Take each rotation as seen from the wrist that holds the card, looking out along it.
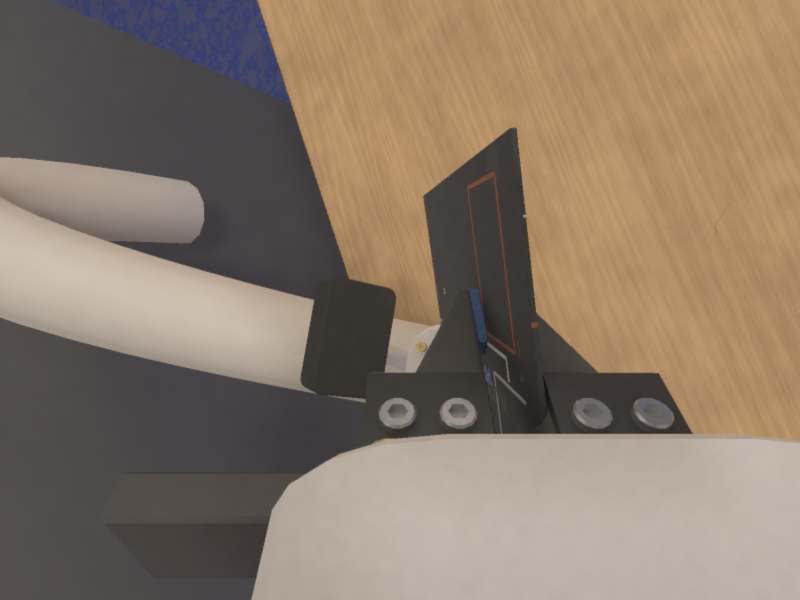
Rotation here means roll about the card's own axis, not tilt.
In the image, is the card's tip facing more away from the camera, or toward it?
Away

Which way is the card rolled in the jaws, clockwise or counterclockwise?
Counterclockwise
